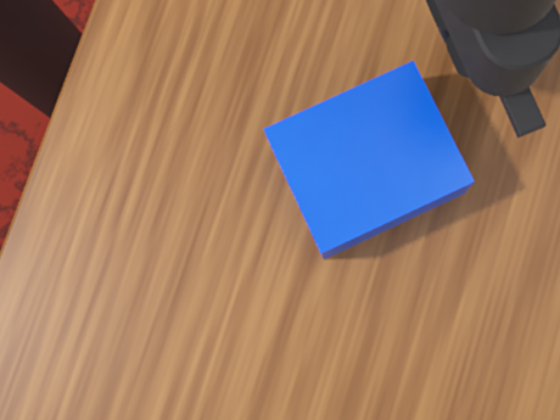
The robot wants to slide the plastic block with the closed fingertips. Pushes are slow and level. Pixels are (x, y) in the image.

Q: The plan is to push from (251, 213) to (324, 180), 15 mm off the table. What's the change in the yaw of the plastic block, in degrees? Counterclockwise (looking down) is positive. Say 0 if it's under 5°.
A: 0
